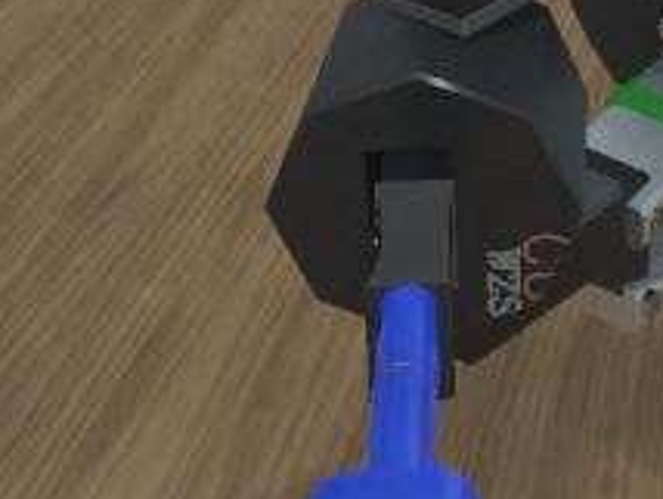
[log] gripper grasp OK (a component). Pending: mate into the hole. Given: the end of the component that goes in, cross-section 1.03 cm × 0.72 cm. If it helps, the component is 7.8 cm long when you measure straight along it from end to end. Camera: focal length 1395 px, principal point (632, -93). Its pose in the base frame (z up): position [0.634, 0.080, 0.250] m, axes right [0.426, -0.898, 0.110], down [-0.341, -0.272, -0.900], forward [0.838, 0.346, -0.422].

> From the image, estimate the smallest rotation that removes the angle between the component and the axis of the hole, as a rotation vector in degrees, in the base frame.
[0, 0, -6]
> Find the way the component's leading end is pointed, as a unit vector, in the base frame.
[0.86, 0.52, -0.05]
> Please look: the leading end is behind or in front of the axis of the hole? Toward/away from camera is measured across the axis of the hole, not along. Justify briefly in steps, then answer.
Leading end at (420, 187), hole at (404, 198)
Gap along the axis ≈ 5.7 mm
Pushed straight in, it lands at (427, 157)
Its miss has a component of 44.5 px toward the viewer
Scale that way ≈ 7.58 px/mm
Offset = 44.5 / 7.58 = 5.9 mm
Answer: in front
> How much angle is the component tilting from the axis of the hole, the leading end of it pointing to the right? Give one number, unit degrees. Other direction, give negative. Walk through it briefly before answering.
Leading end at (420, 187)
30 mm back along its center line: (407, 383)
If it were straight, that would be at (373, 383)
The difference has a component of 33.6 px to the right
At about 11.52 px/mm, that's 33.6 / 11.52 = 2.9 mm
Its tail end leans asin(2.9 / 30) = 6° that way, so its leading end points to the left
Answer: -6
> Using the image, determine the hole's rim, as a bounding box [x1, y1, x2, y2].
[363, 153, 444, 242]
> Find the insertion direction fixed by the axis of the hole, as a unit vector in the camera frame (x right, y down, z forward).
[0.00, -0.39, 0.92]
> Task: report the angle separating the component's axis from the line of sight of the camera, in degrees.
34°
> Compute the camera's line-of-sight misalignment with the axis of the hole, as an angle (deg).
35°
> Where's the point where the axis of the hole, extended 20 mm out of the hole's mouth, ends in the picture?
(375, 315)
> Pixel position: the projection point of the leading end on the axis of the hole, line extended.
(397, 228)
